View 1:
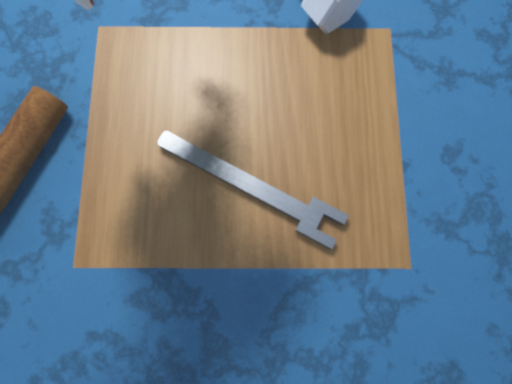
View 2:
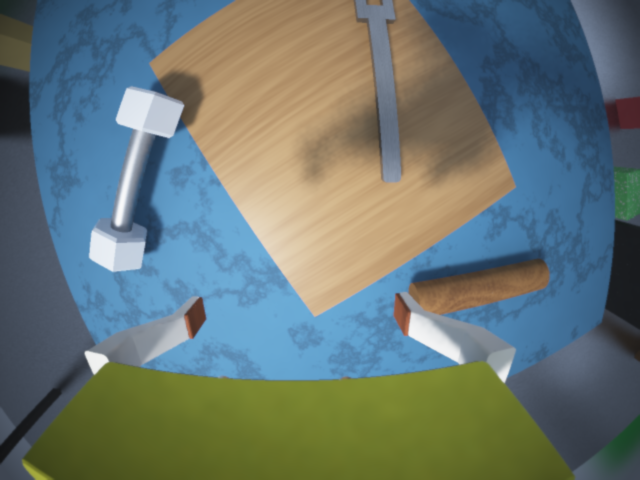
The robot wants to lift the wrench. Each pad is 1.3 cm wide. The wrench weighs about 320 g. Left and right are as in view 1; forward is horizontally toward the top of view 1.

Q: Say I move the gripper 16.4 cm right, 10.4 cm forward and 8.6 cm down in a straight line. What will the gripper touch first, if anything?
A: Nothing
